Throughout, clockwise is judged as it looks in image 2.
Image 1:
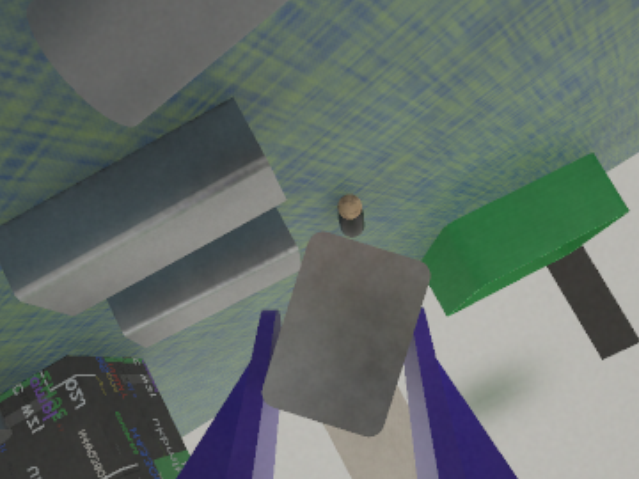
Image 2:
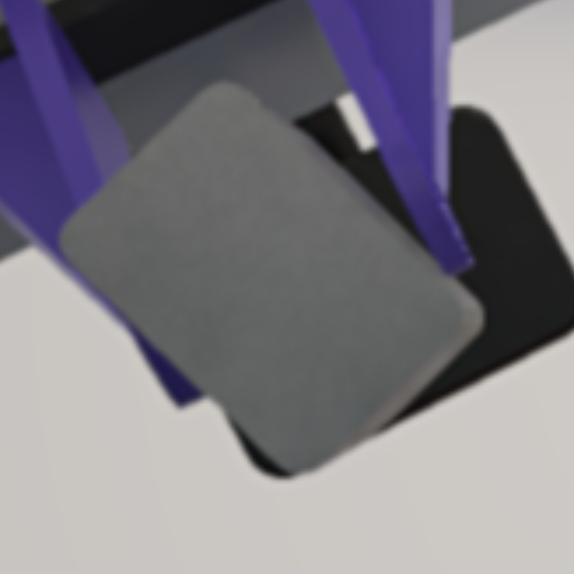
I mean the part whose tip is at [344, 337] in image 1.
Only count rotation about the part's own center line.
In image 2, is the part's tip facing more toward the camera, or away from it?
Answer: toward
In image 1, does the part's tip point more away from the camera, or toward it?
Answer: away
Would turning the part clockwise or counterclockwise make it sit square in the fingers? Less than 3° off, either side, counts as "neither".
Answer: clockwise
